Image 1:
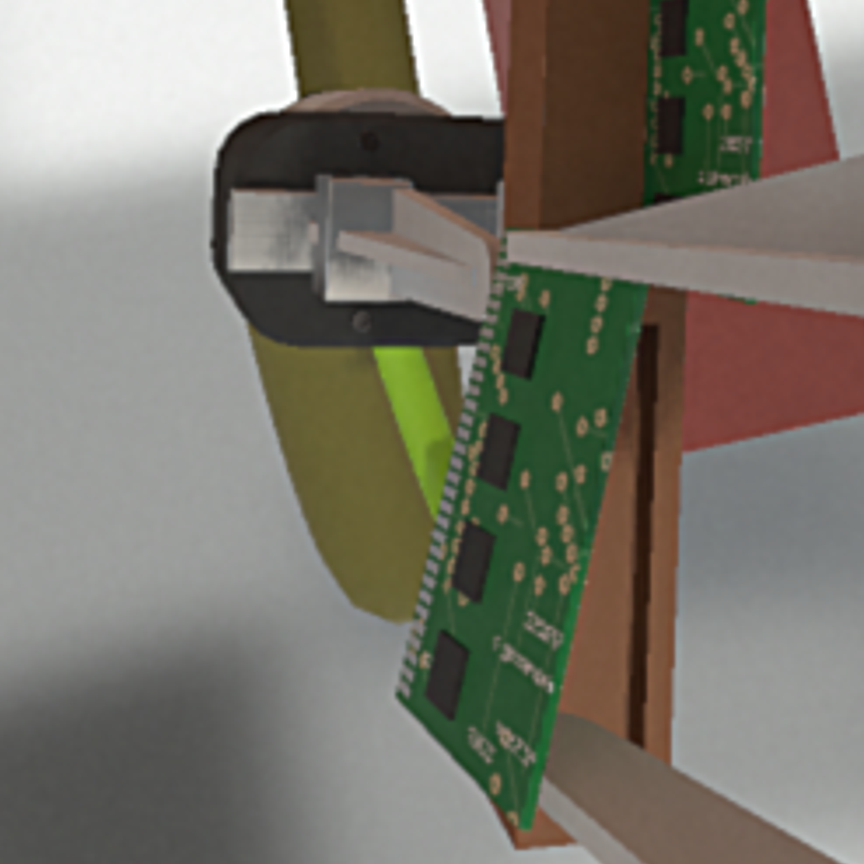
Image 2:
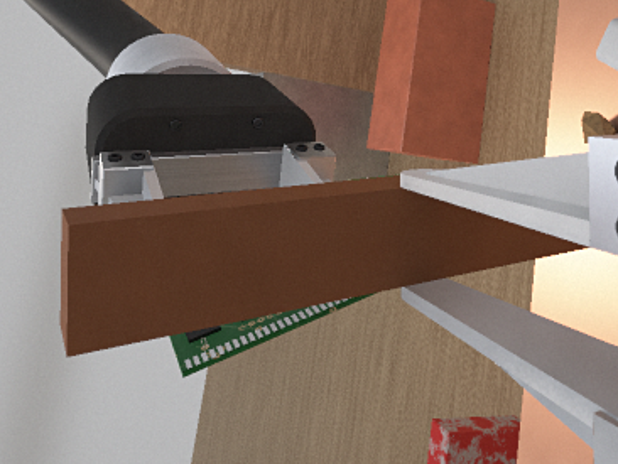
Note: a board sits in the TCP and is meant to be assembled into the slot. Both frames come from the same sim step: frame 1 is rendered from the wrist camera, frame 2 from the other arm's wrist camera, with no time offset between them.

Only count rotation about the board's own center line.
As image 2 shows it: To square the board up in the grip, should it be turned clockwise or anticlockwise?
Clockwise

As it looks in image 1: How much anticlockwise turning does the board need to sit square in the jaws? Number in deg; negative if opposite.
13.7

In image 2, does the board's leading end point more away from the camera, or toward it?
Toward

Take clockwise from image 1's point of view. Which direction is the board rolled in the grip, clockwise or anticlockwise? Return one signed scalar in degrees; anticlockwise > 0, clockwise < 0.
-13.7

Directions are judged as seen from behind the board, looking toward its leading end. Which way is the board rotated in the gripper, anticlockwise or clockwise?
Clockwise
